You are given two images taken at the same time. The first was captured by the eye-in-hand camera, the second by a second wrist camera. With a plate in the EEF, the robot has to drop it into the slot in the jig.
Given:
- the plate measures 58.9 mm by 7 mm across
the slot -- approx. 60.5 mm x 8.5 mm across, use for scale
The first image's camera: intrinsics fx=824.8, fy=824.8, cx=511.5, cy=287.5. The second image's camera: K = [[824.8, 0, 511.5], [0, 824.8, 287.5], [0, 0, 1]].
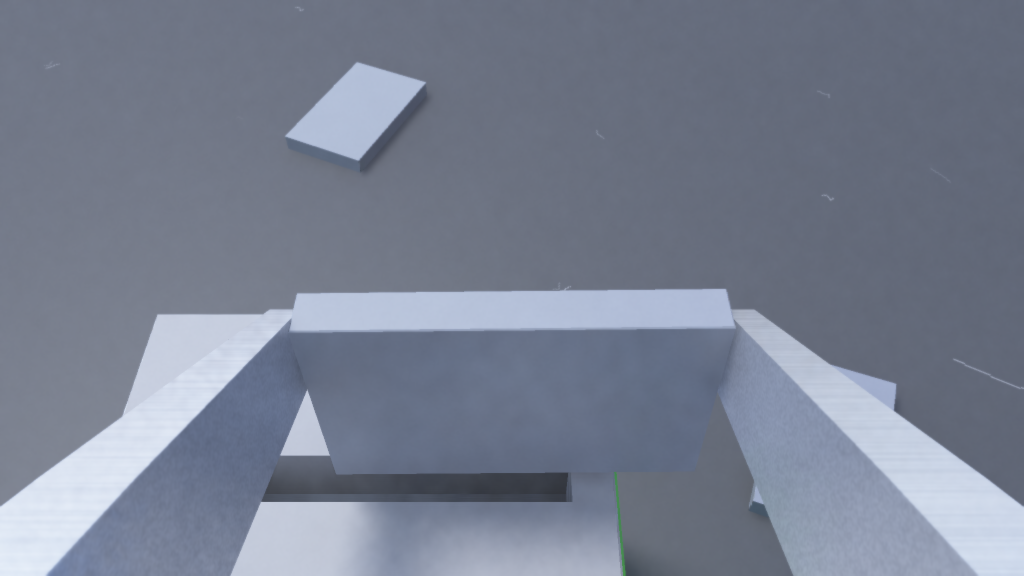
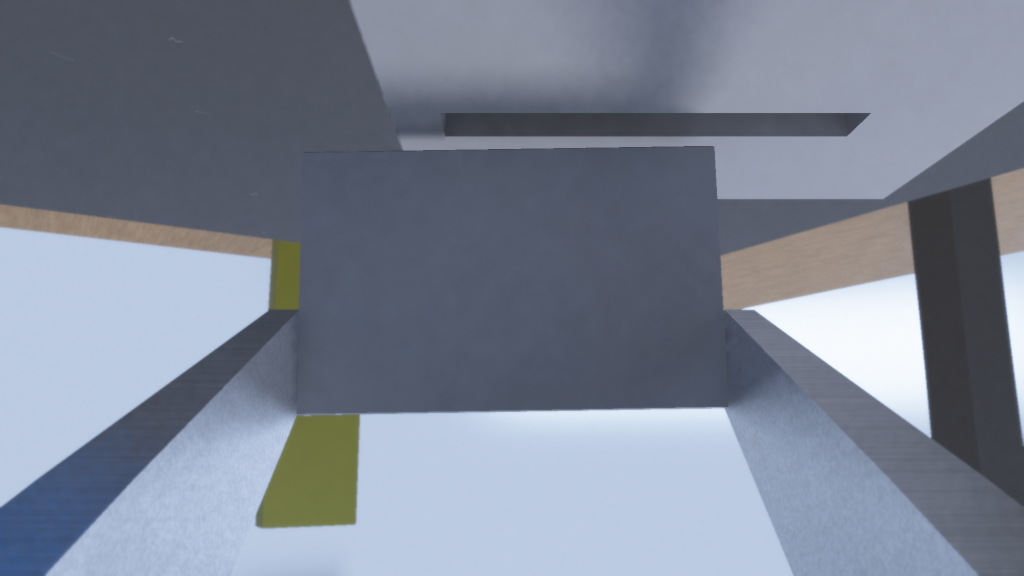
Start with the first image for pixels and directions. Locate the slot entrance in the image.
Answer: (392, 478)

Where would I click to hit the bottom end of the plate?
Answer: (514, 455)

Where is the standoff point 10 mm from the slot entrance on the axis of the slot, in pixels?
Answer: (385, 449)

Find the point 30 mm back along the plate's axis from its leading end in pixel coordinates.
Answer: (511, 343)

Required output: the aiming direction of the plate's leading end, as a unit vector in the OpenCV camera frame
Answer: [0.02, 0.67, 0.74]

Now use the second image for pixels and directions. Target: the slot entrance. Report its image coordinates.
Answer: (650, 125)

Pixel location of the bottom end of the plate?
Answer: (508, 156)

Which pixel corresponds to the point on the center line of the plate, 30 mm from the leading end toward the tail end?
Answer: (512, 360)

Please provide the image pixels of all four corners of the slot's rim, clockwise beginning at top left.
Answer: (440, 113), (871, 113), (847, 136), (445, 136)

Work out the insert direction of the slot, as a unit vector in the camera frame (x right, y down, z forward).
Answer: [0.00, -0.98, 0.20]

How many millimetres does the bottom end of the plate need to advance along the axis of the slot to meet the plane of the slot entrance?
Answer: 3.9 mm

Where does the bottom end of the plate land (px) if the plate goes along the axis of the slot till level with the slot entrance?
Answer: (508, 131)

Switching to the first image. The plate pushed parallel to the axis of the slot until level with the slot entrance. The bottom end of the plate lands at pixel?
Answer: (514, 465)

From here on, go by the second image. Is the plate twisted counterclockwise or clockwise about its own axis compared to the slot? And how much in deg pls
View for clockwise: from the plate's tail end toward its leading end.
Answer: 0°

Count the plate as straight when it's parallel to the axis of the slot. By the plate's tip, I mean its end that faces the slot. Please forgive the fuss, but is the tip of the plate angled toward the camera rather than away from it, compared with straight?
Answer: Yes

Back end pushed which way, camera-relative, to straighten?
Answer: Toward the camera.

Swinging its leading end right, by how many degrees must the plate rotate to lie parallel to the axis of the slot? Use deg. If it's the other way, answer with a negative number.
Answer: 1
